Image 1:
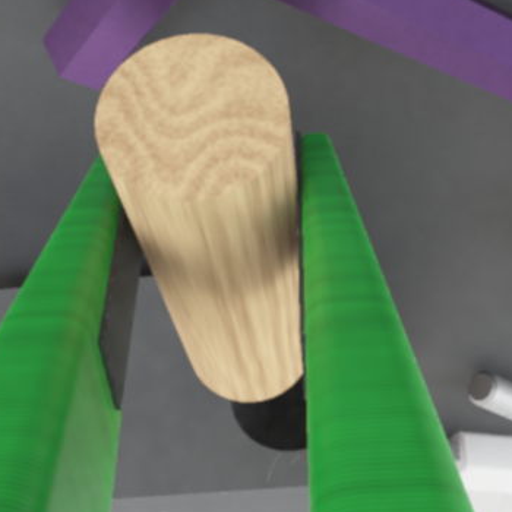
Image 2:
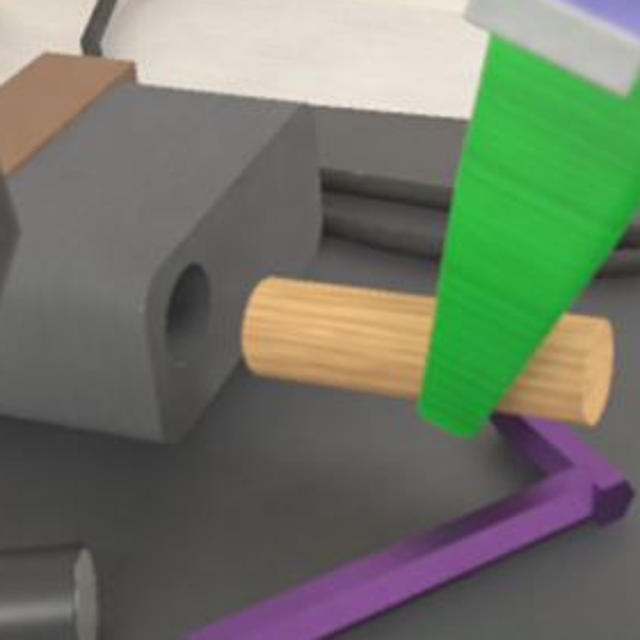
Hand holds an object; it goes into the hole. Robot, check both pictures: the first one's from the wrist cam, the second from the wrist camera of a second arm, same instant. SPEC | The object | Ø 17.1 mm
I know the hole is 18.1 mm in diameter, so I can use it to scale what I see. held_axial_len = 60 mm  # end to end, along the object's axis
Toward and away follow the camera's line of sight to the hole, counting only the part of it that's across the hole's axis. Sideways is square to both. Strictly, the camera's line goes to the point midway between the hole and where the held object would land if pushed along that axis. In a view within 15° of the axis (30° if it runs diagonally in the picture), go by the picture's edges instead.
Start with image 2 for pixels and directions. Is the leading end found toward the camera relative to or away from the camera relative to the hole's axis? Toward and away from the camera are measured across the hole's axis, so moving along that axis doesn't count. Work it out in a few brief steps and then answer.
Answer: Image 2: leading end at (266, 326), hole at (188, 314)
Image 1: leading end at (250, 341), hole at (290, 392)
Let g be the gap along the axis, d the offset away from image 2's camera, and s the offset downward in image 2
s ≈ 0.0 mm
In image 2 it looks 13.7 mm out along the axis: 0.91 g + 0.41 d = 13.7
In image 1 it looks -2.8 mm across the axis (right is positive): -0.59 d + 0.81 s = -2.8
Solving: g = 12.9 mm, d = 4.7 mm
Answer: away
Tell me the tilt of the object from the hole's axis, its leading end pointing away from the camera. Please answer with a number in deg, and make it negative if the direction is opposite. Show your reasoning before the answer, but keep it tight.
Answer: Leading end at (266, 326)
50 mm back along its center line: (538, 363)
If it were straight, that would be at (545, 369)
The difference has a component of 6.1 px toward the camera
At about 1.09 px/mm, that's 6.1 / 1.09 = 5.6 mm
Its tail end leans asin(5.6 / 50) = 6° that way, so its leading end points away from the camera
Answer: 6
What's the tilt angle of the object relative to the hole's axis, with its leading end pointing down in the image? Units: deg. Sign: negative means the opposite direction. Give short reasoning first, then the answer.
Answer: Leading end at (266, 326)
50 mm back along its center line: (538, 363)
If it were straight, that would be at (545, 369)
The difference has a component of 4.2 px up in the image
At about 6.07 px/mm, that's 4.2 / 6.07 = 0.7 mm
Its tail end leans asin(0.7 / 50) = 1° that way, so its leading end points down in the image
Answer: 1
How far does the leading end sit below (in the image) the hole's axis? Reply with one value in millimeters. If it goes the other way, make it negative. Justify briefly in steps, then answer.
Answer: Leading end at (266, 326), hole at (188, 314)
Gap along the axis ≈ 12.8 mm
Pushed straight in, it lands at (199, 316)
Its miss has a component of 0.1 px down in the image
Scale that way ≈ 5.69 px/mm
Offset = 0.1 / 5.69 = 0.0 mm
Answer: 0.0
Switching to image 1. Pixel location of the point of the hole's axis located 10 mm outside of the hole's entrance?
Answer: (281, 366)
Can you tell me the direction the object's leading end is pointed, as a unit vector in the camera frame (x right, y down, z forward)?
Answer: [0.04, 0.40, 0.92]
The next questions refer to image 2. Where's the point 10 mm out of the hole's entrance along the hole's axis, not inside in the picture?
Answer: (241, 322)
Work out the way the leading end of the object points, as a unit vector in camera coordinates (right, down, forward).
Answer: [-0.93, -0.11, 0.36]
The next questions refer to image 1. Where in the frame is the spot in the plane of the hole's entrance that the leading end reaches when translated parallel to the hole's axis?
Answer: (264, 376)
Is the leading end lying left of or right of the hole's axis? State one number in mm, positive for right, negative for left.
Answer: -2.7
